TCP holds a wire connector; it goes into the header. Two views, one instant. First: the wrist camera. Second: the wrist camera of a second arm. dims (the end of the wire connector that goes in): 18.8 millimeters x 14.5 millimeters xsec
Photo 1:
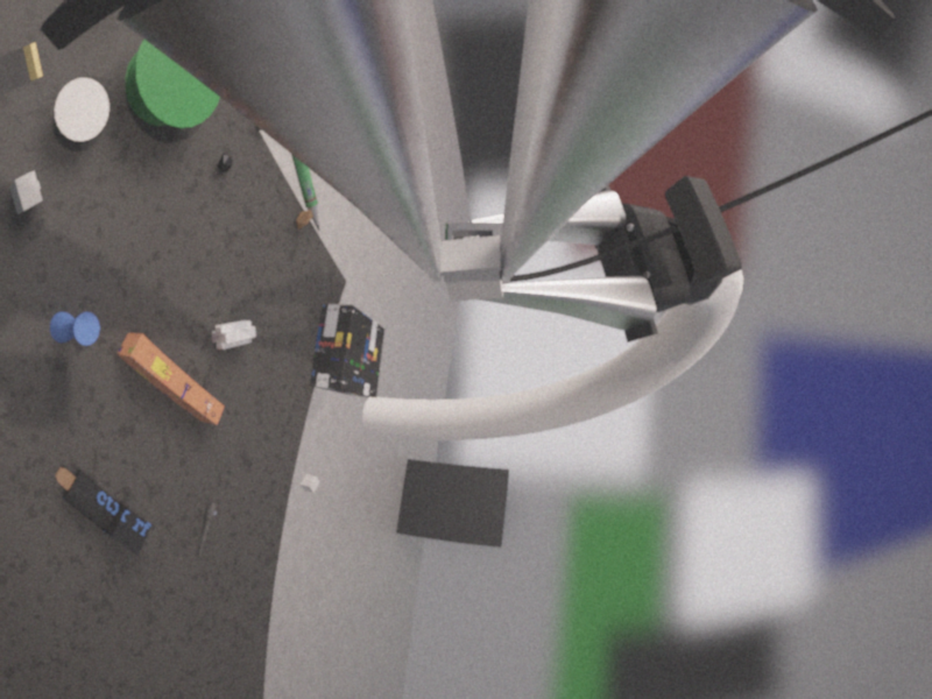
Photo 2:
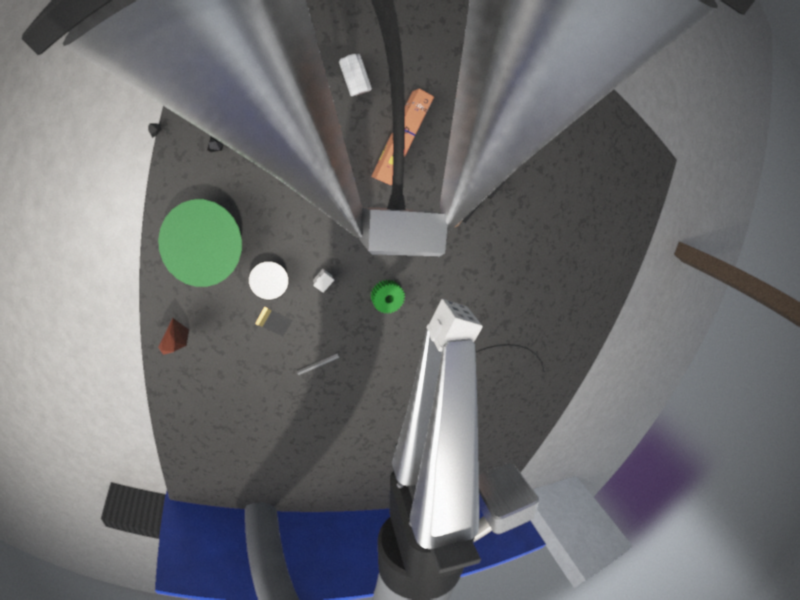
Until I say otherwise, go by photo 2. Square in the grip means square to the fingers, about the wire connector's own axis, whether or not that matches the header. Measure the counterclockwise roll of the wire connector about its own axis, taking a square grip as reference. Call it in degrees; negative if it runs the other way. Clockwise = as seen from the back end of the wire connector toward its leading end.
-2
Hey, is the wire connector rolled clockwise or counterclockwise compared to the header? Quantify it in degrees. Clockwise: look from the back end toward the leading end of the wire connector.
1° clockwise
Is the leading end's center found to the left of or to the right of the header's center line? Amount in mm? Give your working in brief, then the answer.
Leading end at [461, 311], header at [393, 248]
Gap along the axis ≈ 27.6 mm
Pushed straight in, it lands at [468, 251]
Its miss has a component of 75.3 px right
Scale that way ≈ 2.37 px/mm
Offset = 75.3 / 2.37 = 31.8 mm
=> 31.8 mm right
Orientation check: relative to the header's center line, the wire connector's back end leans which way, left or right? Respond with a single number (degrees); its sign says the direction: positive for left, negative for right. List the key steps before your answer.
Leading end at [461, 311]
10 mm back along its center line: [452, 329]
If it were straight, that would be at [459, 332]
The difference has a component of 7.0 px left
At about 2.13 px/mm, that's 7.0 / 2.13 = 3.3 mm
Its back end leans asin(3.3 / 10) = 19° that way, so its leading end points right
=> +19
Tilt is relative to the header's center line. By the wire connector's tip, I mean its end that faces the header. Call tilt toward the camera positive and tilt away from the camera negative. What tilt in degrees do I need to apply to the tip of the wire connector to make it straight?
-2°
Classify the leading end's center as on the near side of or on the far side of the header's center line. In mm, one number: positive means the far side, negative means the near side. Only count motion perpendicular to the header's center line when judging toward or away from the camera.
+9.5
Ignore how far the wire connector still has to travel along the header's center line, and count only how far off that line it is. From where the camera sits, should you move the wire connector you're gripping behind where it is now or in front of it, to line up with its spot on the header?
In front
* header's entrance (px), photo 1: [472, 243]
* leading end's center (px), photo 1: [477, 284]
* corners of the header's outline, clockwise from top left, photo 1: [452, 230], [492, 230], [493, 257], [452, 257]
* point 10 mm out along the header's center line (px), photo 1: [472, 232]
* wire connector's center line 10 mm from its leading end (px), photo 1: [473, 266]
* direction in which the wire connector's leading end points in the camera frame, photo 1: [0.16, 0.51, 0.85]
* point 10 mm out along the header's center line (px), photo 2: [392, 272]
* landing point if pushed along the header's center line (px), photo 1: [476, 309]
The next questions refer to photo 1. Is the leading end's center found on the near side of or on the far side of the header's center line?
near side
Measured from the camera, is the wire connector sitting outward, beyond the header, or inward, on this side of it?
Inward
